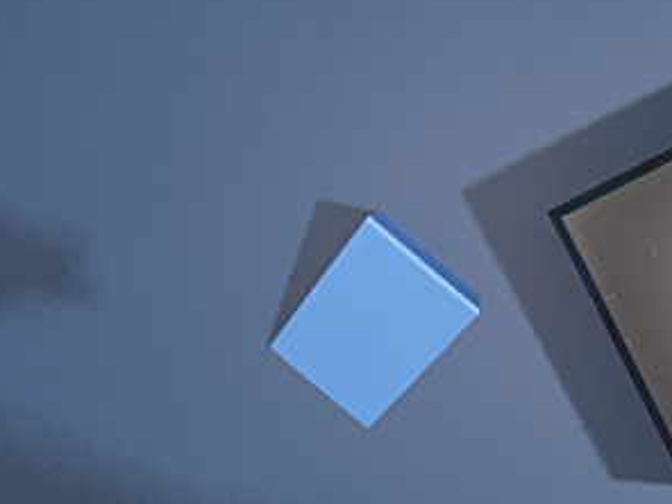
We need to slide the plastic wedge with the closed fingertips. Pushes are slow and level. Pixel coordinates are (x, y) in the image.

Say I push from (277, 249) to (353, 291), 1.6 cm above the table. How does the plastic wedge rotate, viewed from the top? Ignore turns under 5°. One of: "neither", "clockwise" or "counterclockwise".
neither
